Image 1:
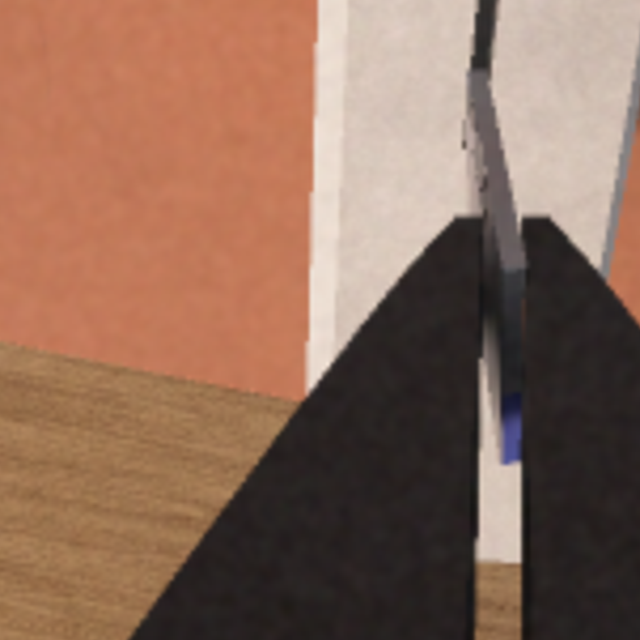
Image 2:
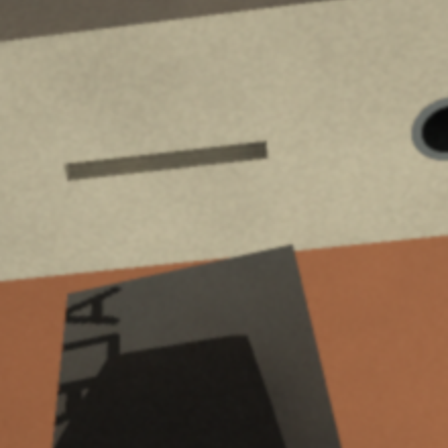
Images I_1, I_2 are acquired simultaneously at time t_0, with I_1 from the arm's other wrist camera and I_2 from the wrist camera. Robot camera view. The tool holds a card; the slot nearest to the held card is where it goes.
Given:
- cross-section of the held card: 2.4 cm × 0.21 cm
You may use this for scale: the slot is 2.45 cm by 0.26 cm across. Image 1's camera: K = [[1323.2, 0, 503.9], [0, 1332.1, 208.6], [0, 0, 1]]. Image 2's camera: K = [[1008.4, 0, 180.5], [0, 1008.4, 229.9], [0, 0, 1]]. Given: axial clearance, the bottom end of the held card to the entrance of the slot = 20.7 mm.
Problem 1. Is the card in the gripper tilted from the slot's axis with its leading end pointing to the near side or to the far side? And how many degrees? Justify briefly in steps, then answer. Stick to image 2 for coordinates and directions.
Leading end at (181, 276)
10 mm back along its center line: (185, 335)
If it were straight, that would be at (180, 346)
The difference has a component of 9.8 px to the near side
At about 7.25 px/mm, that's 9.8 / 7.25 = 1.4 mm
Its back end leans asin(1.4 / 10) = 8° that way, so its leading end points to the far side
=> 8° to the far side
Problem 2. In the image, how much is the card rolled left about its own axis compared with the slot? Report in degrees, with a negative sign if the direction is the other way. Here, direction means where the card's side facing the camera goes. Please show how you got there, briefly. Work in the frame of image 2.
Across its leading end, its midline runs from (70, 300) to (294, 251)
Matched to the slot, that would run from (67, 291) to (295, 260)
So it's rolled about 5° left
=> 5
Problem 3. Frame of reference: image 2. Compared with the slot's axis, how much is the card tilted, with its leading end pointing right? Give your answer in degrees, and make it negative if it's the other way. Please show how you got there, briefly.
Leading end at (181, 276)
10 mm back along its center line: (185, 335)
If it were straight, that would be at (180, 346)
The difference has a component of 4.0 px right
At about 10.41 px/mm, that's 4.0 / 10.41 = 0.4 mm
Its back end leans asin(0.4 / 10) = 2° that way, so its leading end points left
=> -2
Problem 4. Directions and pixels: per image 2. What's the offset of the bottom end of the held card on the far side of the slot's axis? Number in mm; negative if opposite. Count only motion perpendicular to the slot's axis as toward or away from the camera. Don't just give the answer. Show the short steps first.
Image 2: leading end at (181, 276), slot at (165, 161)
Image 1: leading end at (476, 165), slot at (481, 62)
Let g be the gap along the axis, d the offset away from image 2's camera, and s the offset to the right in image 2
s ≈ 2.0 mm
In image 2 it looks 11.9 mm out along the axis: 0.59 g + 0.81 d - 0.01 s = 11.9
In image 1 it looks -0.1 mm across the axis (right is positive): -0.98 d - 0.21 s = -0.1
Solving: g = 20.7 mm, d = -0.3 mm
=> -0.3
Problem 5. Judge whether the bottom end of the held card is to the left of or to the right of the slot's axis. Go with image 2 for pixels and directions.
Right
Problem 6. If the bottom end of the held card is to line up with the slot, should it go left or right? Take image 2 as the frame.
Left
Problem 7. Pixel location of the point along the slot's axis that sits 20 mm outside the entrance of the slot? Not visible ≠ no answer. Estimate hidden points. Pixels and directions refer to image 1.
(478, 146)
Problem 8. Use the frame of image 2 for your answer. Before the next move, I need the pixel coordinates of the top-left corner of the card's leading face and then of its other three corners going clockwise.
(67, 292), (292, 242), (296, 259), (73, 308)
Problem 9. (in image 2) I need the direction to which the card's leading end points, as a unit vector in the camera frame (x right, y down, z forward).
[-0.04, -0.53, 0.85]
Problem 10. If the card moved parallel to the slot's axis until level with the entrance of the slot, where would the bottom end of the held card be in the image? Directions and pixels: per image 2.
(181, 159)
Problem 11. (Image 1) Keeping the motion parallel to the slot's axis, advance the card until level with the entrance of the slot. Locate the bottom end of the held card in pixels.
(480, 77)
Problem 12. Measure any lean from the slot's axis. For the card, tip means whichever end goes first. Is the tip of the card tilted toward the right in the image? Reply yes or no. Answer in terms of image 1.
no
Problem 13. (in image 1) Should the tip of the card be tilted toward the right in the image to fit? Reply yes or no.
yes
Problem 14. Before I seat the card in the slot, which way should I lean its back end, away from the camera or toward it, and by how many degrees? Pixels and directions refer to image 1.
Toward the camera, by 4 degrees.
